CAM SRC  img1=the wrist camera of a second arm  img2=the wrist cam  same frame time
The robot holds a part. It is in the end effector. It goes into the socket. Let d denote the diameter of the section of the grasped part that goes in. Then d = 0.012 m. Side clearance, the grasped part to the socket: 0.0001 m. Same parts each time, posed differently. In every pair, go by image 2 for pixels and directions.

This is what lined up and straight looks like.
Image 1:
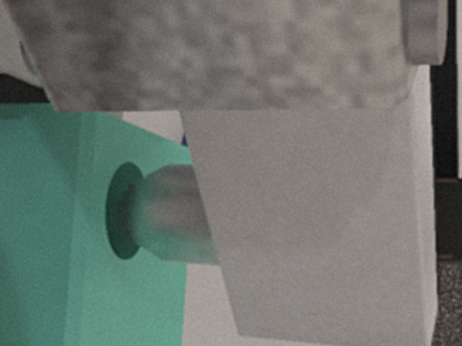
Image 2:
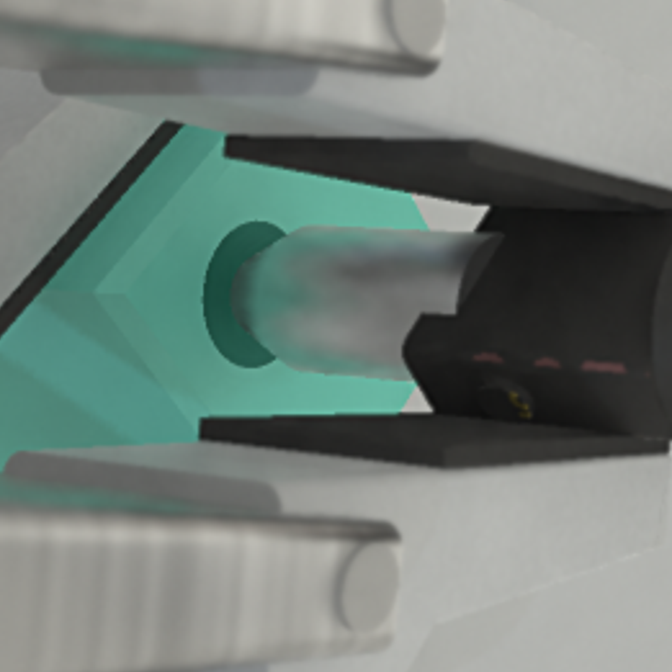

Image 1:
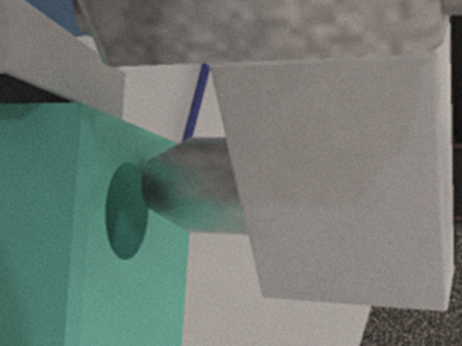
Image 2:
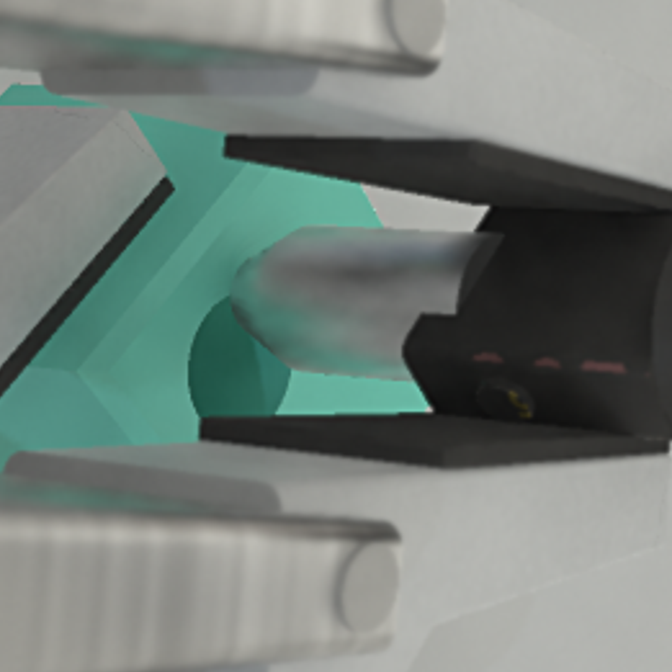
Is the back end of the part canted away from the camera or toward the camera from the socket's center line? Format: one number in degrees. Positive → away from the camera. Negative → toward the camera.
0

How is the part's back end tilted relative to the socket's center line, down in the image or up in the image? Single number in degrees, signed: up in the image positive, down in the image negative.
1

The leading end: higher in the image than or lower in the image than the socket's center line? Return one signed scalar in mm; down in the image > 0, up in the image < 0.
-5.9

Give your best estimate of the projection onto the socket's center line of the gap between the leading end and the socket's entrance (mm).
1.0 mm

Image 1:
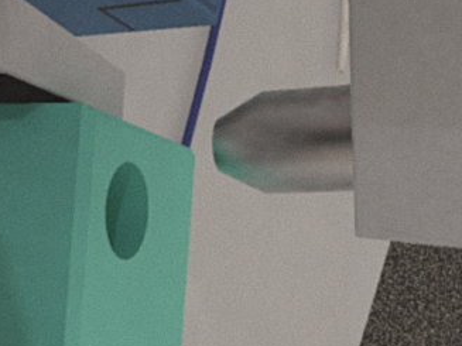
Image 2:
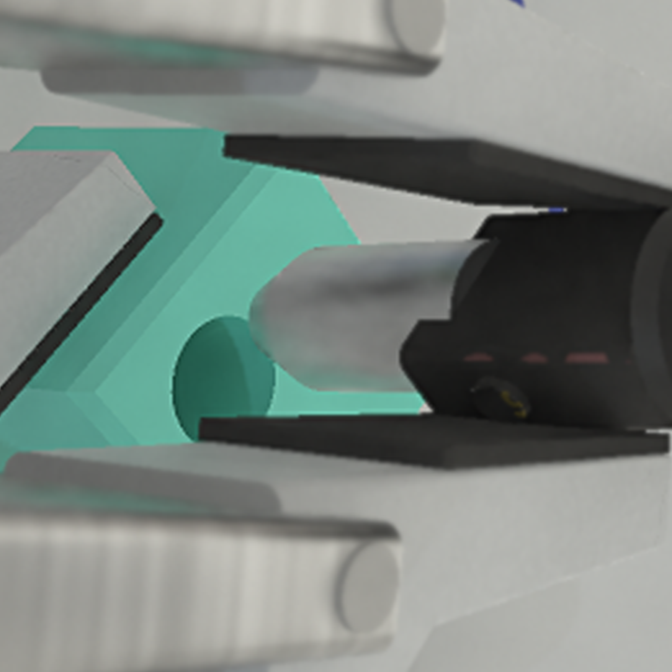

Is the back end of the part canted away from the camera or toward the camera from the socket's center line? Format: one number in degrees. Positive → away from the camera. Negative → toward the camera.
-2

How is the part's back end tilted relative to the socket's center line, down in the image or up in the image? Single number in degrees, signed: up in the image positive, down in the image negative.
4

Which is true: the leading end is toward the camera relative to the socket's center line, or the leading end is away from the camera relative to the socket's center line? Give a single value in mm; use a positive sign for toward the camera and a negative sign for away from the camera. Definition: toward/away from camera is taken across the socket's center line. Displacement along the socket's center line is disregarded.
6.0

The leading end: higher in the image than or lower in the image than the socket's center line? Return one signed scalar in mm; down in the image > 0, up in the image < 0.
-5.9

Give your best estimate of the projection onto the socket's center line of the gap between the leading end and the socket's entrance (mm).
11.2 mm
